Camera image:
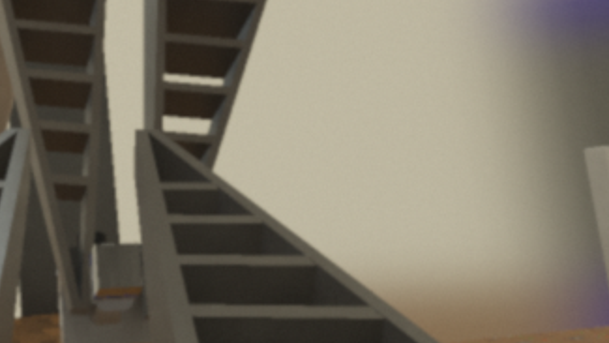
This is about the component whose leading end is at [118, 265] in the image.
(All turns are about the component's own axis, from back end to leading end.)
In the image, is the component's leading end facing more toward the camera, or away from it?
toward

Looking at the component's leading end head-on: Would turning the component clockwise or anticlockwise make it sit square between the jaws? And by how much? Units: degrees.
clockwise, 7°
